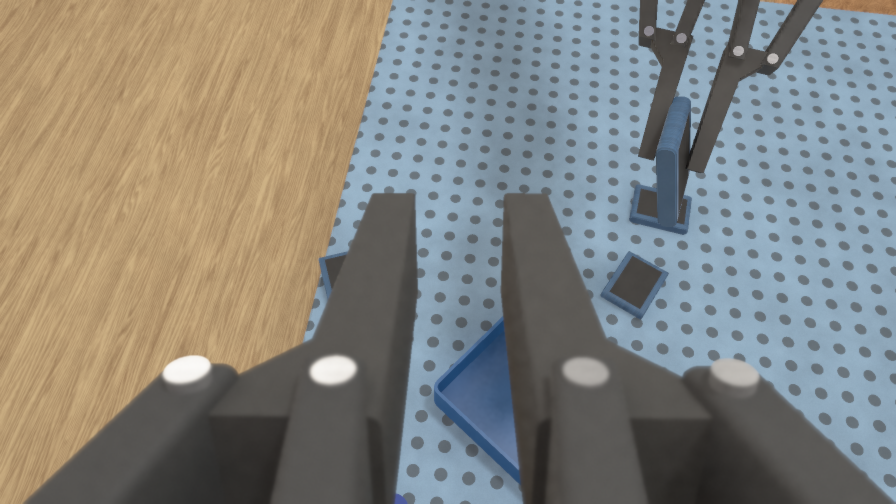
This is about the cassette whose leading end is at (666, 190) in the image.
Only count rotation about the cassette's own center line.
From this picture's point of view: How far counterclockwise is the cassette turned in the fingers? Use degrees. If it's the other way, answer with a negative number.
15
